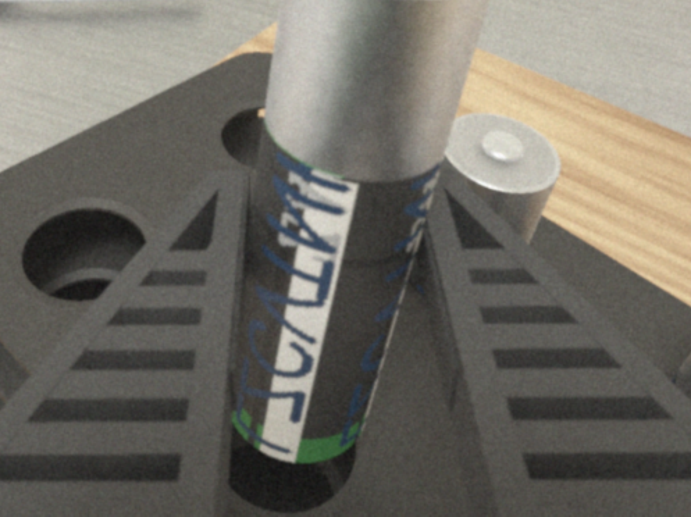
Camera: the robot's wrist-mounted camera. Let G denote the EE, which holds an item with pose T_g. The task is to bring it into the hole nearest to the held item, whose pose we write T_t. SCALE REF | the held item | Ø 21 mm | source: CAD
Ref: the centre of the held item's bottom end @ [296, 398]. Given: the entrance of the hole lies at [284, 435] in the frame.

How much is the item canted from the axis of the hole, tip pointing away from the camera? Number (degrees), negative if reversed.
-6

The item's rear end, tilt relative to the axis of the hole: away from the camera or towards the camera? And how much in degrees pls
6° away

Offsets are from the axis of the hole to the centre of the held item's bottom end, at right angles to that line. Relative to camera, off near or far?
Near

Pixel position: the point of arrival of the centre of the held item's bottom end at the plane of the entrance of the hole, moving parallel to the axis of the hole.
[287, 440]

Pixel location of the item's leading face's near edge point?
[283, 461]

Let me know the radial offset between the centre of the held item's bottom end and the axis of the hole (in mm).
0.9
